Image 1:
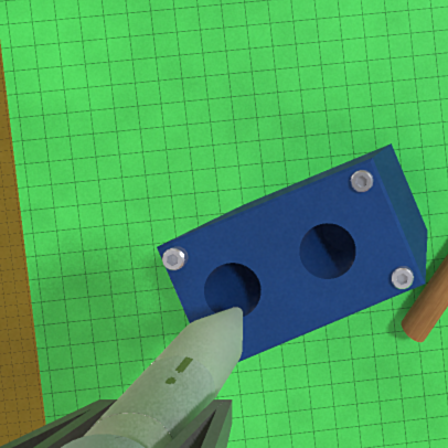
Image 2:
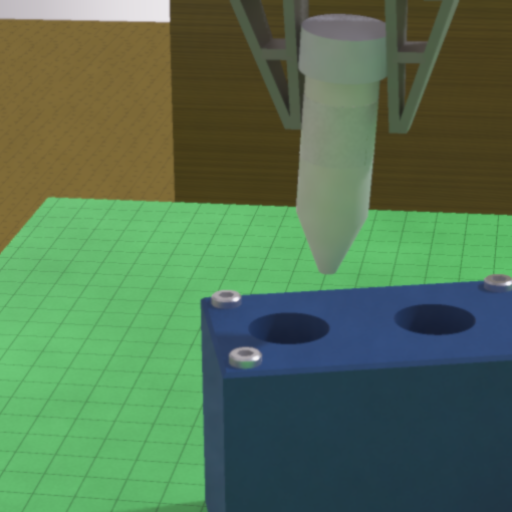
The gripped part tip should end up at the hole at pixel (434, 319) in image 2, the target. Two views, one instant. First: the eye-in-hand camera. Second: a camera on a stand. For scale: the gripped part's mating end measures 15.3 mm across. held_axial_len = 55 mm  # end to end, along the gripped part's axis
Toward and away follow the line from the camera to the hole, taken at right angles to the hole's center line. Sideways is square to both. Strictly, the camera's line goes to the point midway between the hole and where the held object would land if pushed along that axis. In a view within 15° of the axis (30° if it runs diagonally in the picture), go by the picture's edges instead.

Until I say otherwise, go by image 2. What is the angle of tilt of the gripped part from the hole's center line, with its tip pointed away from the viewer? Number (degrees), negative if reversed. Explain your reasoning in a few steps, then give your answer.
If it were straight, the gripped part would be seen about 69° from end-on
It's seen about 65° from end-on
Its rear end leans 69 - 65 = 4° toward the viewer, so its tip points away from the viewer
Answer: +4
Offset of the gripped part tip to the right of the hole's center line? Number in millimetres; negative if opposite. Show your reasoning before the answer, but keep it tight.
Tip at (327, 271), hole at (434, 319)
Gap along the axis ≈ 14.1 mm
Pushed straight in, it lands at (327, 330)
Its miss has a component of 107.4 px to the left
Scale that way ≈ 4.55 px/mm
Offset = 107.4 / 4.55 = 23.6 mm
Answer: -23.6
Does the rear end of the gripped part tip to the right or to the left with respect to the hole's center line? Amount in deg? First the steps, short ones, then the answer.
Tip at (327, 271)
50 mm back along its center line: (345, 49)
If it were straight, that would be at (328, 44)
The difference has a component of 16.9 px to the right
At about 4.89 px/mm, that's 16.9 / 4.89 = 3.5 mm
Its rear end leans asin(3.5 / 50) = 4° that way, so its tip points to the left
Answer: right, 4°
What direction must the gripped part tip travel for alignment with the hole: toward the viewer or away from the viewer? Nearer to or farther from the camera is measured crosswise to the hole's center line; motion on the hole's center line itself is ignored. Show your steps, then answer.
Image 2: tip at (327, 271), hole at (434, 319)
Image 1: tip at (235, 313), hole at (327, 251)
Let g be the gap along the axis, d the offset away from image 2's camera, and s the offset to the right in image 2
s ≈ -23.6 mm
In image 2 it looks 9.7 mm out along the axis: 0.92 g + 0.38 d + 0.01 s = 9.7
In image 1 it looks 26.6 mm out along the axis: 0.43 g - 0.61 d - 0.67 s = 26.6
Solving: g = 14.0 mm, d = -7.8 mm
Answer: away
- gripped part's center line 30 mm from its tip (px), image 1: (166, 404)
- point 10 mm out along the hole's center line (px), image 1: (317, 264)
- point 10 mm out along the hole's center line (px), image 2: (435, 277)
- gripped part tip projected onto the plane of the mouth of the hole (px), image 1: (259, 289)
